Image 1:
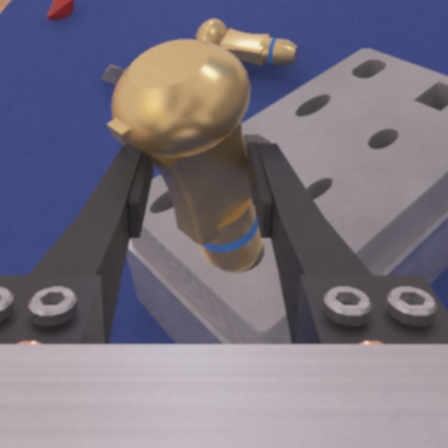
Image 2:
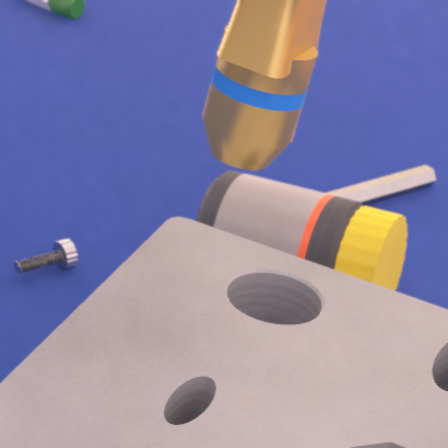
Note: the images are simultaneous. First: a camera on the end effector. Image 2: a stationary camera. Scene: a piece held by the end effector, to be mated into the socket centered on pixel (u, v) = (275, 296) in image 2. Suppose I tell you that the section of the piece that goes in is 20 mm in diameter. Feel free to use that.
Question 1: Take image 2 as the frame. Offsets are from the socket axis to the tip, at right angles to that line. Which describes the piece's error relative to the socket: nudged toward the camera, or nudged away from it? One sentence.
It's nudged away from the camera.
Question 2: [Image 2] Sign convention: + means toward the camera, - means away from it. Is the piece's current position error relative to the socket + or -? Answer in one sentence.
The error is -.
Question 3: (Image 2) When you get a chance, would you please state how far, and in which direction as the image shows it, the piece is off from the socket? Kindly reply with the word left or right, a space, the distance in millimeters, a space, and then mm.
left 13.2 mm
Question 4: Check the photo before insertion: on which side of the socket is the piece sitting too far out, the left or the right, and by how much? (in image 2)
The left, 13.2 mm
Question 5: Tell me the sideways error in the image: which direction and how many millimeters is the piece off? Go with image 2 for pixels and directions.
Left, 13.2 mm
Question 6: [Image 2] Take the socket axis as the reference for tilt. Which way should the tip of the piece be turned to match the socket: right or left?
Right
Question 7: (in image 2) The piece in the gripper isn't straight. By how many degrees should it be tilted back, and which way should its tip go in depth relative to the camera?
6.0°, tip away from the camera
